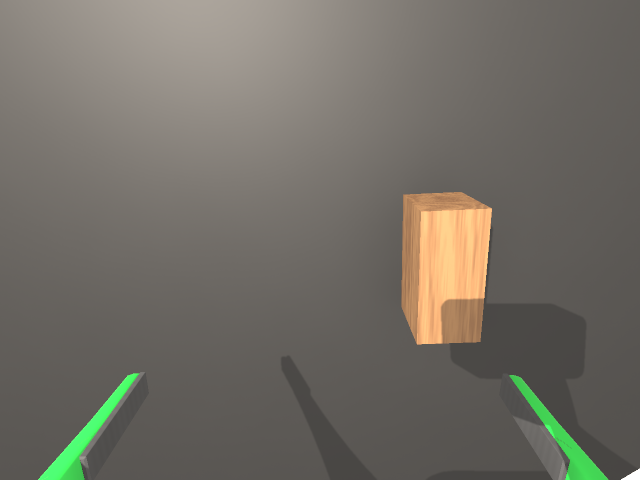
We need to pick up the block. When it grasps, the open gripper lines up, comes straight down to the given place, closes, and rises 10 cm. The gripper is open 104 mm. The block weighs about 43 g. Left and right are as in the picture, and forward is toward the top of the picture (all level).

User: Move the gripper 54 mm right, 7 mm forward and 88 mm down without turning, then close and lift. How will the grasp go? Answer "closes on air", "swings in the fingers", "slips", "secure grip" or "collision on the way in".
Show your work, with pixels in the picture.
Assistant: Open fingertips: (328, 257) and (534, 258)
Their height above the table: 13 mm
Way in: clear.
The fingers overlap it by 25 mm from their tips.
Width at the pads: 29 mm
Once gripped, the pads press on it head-on.
Weight: about 43 g
Center of mass: (439, 264), 1 mm horizontally from the middle of where it's gripped
The pads can hold that.
Answer: secure grip
